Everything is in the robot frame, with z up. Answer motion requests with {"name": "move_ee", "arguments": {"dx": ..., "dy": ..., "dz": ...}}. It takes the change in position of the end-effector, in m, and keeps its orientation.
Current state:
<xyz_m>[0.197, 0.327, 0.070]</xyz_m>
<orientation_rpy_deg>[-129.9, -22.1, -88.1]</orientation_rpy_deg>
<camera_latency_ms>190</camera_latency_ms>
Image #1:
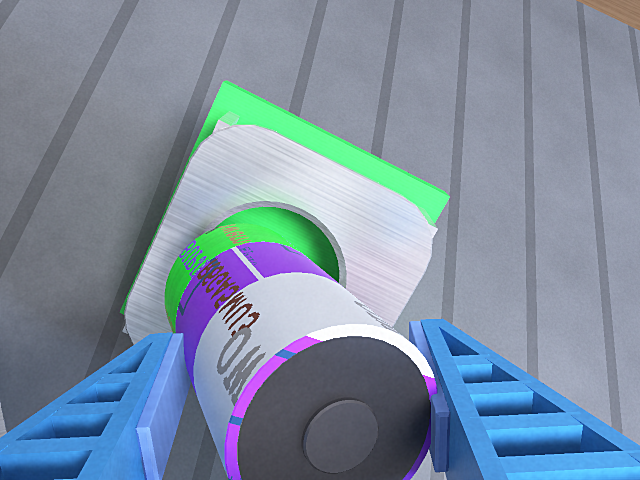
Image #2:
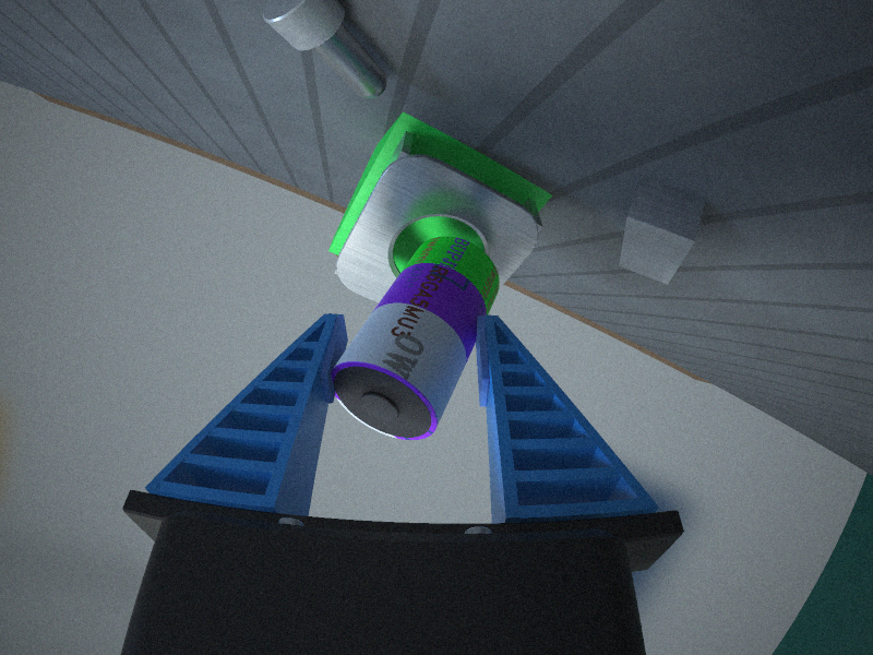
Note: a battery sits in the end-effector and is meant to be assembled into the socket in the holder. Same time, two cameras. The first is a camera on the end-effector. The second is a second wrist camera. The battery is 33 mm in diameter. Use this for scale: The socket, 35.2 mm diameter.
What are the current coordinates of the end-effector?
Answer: [0.197, 0.327, 0.070]
